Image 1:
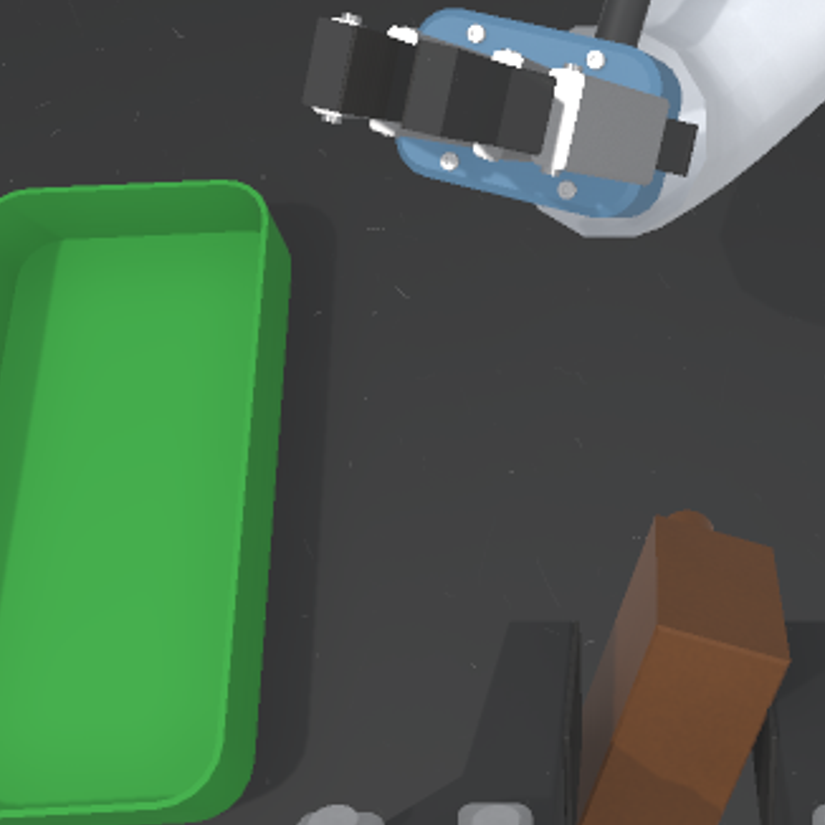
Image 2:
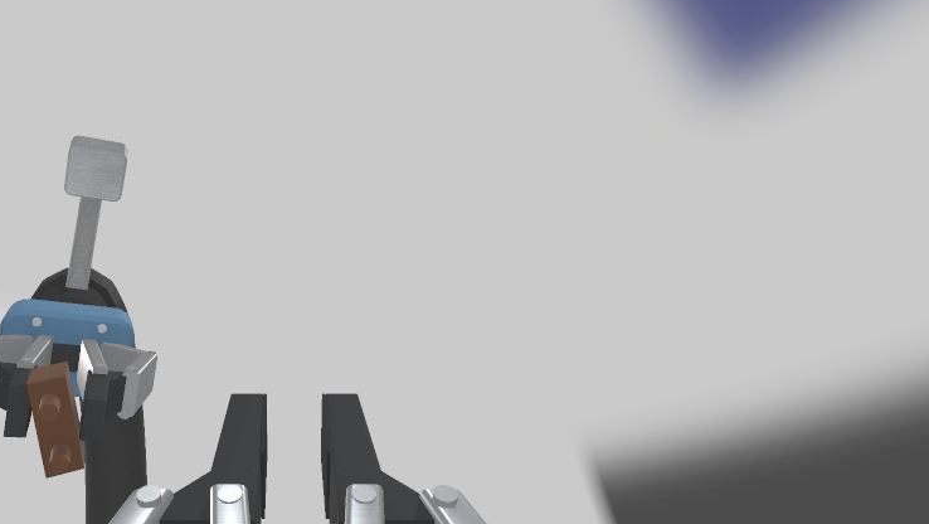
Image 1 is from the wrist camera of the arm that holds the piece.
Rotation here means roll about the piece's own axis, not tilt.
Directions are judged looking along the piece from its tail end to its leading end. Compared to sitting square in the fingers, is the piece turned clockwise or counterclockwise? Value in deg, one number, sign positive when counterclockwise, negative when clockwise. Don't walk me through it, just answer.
-18
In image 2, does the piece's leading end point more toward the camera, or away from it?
toward
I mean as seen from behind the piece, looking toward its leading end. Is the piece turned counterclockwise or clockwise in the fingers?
clockwise
